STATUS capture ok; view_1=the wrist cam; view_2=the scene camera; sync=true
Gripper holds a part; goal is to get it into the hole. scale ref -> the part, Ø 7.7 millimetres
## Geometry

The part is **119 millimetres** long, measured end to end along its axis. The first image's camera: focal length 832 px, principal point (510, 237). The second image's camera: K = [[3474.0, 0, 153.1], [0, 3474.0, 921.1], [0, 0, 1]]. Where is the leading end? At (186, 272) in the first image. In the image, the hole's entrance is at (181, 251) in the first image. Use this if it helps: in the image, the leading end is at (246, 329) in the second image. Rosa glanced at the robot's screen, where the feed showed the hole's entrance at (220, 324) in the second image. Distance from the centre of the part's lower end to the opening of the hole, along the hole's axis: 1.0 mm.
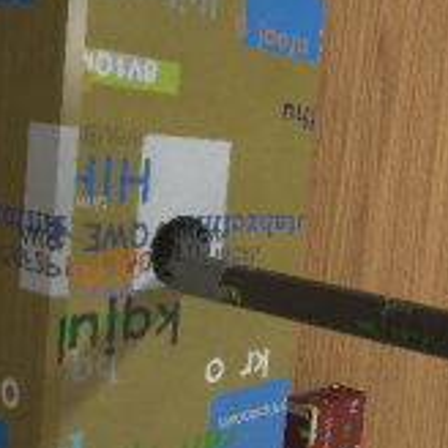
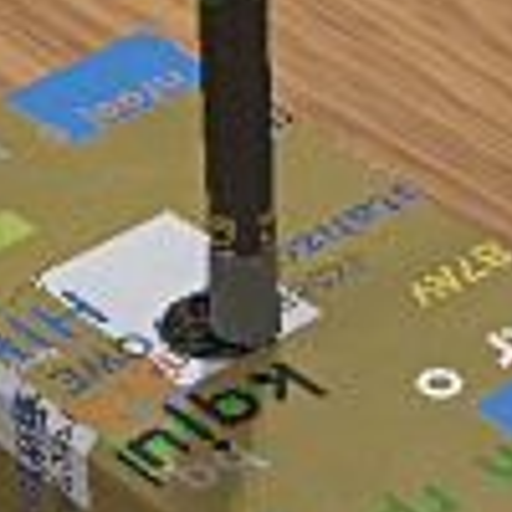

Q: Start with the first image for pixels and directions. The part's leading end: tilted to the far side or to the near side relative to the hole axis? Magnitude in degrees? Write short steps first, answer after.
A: If it were straight, the part would be seen about 43° from end-on
It's seen about 43° from end-on
Its tail end leans 43 - 43 = 0°
So: 0°
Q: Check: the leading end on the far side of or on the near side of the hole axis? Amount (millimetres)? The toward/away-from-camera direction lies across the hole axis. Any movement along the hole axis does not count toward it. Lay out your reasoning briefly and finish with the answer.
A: The first image: leading end at (186, 272), hole at (181, 251)
The second image: leading end at (246, 329), hole at (220, 324)
Let g be the gap along the axis, d the offset away from the first image's camera, and s the offset downward in the first image
s ≈ 3.5 mm
In the first image it looks 1.7 mm out along the axis: 0.68 g + 0.74 d - 0.01 s = 1.7
In the second image it looks 2.8 mm across the axis (right is positive): 0.91 d + 0.42 s = 2.8
Solving: g = 1.0 mm, d = 1.5 mm
So: far side, 1.5 mm
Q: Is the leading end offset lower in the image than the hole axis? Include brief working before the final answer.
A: Leading end at (186, 272), hole at (181, 251)
Gap along the axis ≈ 1.0 mm
Pushed straight in, it lands at (182, 272)
Its miss has a component of 19.4 px toward the bottom of the picture
Scale that way ≈ 5.47 px/mm
Offset = 19.4 / 5.47 = 3.5 mm
So: yes
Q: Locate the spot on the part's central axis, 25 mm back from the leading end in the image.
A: (290, 297)
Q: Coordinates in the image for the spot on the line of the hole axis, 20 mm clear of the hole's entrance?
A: (263, 269)
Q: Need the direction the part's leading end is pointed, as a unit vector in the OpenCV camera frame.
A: [-0.88, -0.15, 0.44]
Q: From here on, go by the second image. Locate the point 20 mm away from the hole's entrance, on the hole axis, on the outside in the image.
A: (212, 169)
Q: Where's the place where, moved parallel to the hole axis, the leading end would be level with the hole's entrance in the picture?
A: (246, 337)
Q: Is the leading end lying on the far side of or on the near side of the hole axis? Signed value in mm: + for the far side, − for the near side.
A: -2.6
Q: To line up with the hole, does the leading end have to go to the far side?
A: yes
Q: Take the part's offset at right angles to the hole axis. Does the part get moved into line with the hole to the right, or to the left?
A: left
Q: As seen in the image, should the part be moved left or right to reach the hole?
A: Left
